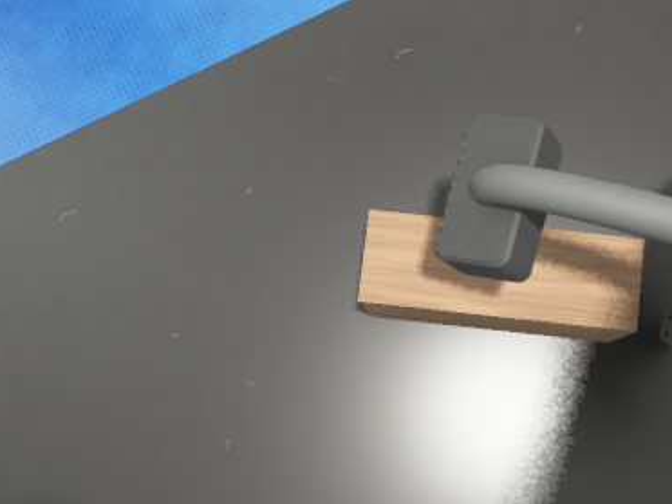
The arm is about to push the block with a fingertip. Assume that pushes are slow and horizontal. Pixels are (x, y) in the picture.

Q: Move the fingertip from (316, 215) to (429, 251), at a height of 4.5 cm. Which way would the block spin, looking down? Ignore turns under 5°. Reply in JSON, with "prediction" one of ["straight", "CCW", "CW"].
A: {"prediction": "straight"}
